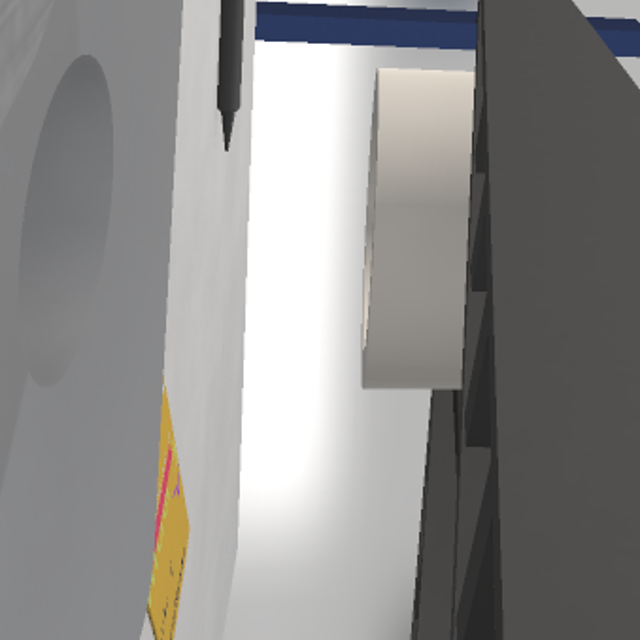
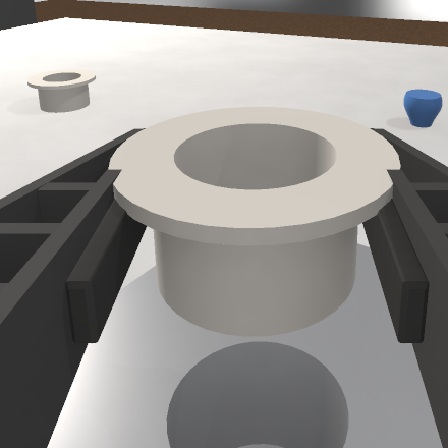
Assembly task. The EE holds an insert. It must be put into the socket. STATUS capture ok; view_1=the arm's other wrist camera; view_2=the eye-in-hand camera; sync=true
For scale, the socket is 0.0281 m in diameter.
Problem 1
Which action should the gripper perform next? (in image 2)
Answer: It's lined up and straight, so push it straight in.
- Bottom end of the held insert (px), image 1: (369, 221)
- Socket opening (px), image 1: (73, 214)
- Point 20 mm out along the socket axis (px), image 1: (302, 219)
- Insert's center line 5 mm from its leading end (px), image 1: (424, 223)
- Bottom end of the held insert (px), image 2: (256, 264)
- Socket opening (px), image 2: (258, 408)
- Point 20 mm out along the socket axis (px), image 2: (257, 300)
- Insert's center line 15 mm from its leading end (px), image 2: (255, 167)
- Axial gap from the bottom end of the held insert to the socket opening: 26.0 mm
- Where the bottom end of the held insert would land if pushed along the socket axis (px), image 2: (258, 409)
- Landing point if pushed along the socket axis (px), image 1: (73, 214)
